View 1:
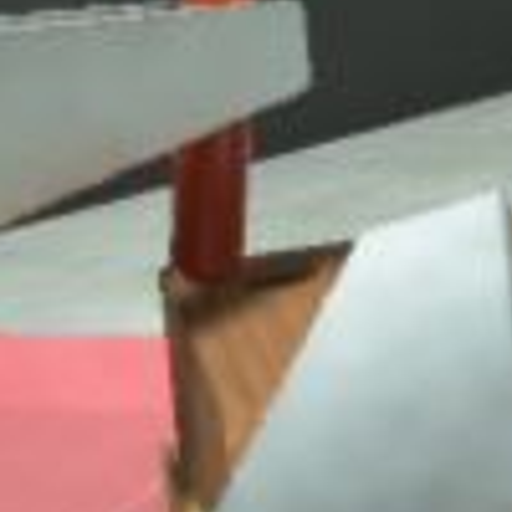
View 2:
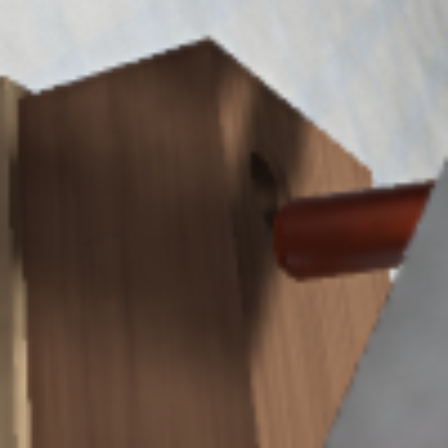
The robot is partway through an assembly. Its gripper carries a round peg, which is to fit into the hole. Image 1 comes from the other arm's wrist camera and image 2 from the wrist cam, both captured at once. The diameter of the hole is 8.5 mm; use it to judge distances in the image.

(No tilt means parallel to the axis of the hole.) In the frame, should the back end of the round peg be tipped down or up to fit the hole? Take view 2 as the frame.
up
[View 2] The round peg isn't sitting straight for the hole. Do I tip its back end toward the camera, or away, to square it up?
Toward
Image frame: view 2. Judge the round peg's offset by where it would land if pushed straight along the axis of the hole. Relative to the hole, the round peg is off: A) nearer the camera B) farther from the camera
A
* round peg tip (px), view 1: [205, 277]
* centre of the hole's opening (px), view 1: [272, 277]
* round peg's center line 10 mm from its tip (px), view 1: [210, 187]
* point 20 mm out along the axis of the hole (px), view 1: [253, 101]
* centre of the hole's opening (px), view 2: [272, 188]
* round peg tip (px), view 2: [279, 242]
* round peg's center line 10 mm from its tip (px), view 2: [382, 228]
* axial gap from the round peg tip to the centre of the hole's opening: 3.1 mm
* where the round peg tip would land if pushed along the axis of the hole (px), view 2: [249, 251]
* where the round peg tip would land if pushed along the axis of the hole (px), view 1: [208, 306]
